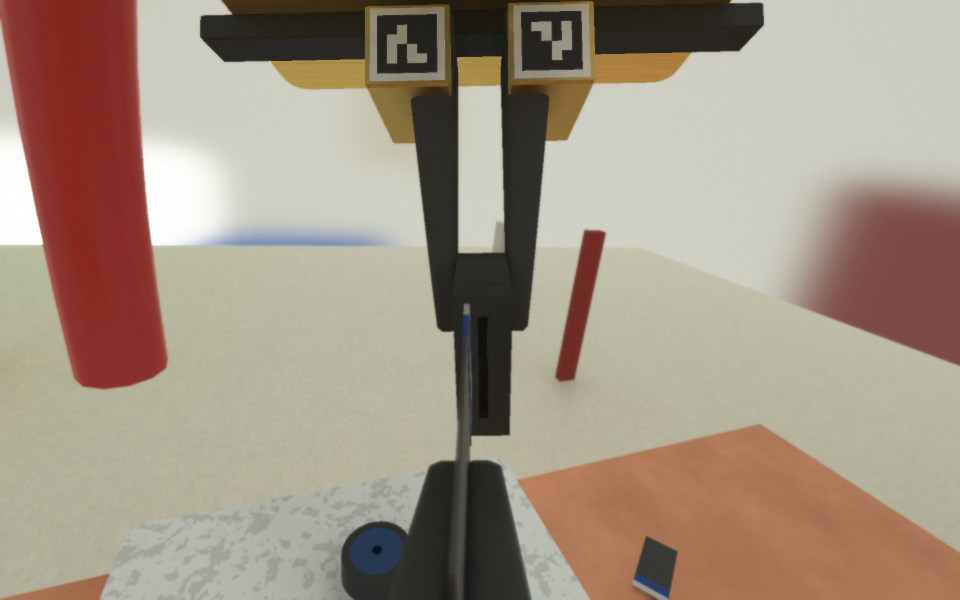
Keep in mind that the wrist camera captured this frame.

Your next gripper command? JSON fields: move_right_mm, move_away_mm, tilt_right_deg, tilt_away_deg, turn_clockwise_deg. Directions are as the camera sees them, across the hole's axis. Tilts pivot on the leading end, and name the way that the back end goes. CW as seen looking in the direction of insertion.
{"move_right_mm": 2.8, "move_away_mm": 4.6, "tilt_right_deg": 0, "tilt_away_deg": 0, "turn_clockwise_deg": 0}

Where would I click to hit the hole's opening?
(483, 371)

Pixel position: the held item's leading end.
(468, 359)

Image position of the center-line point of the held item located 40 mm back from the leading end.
(460, 581)

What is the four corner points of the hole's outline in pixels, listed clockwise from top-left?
(477, 318), (487, 317), (488, 418), (479, 418)

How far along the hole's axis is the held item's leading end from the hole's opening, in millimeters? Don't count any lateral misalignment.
2.9 mm

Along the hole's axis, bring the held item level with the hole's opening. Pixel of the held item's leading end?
(468, 350)

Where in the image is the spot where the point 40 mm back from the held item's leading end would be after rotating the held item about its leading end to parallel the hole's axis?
(460, 581)

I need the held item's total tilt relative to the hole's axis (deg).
0°
